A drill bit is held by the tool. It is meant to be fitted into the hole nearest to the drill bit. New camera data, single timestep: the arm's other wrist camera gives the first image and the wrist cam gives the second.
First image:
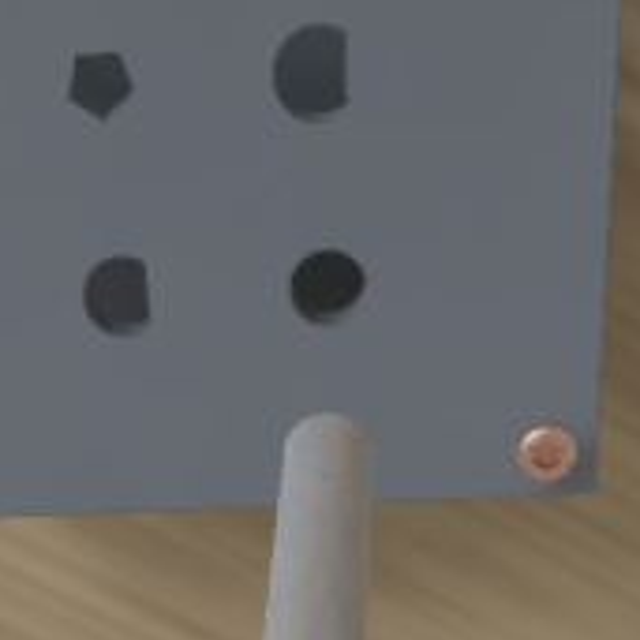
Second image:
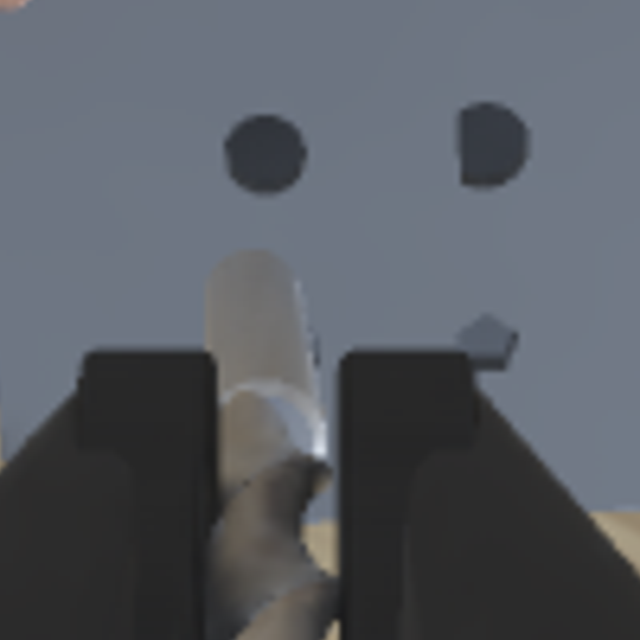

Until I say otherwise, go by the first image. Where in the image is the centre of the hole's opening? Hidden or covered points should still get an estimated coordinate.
(328, 288)
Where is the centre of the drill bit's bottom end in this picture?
(330, 448)
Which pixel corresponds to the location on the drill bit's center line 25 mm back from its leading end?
(314, 636)
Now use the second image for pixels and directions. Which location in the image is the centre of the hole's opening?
(264, 155)
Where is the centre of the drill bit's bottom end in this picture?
(252, 293)
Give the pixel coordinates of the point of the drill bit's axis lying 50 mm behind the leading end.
(269, 505)
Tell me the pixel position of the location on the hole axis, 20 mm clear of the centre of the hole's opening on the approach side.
(258, 228)
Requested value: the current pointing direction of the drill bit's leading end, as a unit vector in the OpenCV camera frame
[-0.05, -0.29, 0.95]
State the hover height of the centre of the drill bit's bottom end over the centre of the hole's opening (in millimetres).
36.5 mm
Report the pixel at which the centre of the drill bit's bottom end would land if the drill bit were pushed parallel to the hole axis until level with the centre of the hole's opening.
(264, 149)
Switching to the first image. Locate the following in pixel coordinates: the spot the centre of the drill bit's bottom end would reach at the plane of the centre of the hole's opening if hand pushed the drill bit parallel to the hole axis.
(328, 294)
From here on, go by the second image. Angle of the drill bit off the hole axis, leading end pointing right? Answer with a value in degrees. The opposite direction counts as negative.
-2
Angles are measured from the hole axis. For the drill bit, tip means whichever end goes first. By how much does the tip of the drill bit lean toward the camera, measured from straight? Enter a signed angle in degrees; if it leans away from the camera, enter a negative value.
-8°
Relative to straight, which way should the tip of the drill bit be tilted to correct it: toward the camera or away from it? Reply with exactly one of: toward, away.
toward
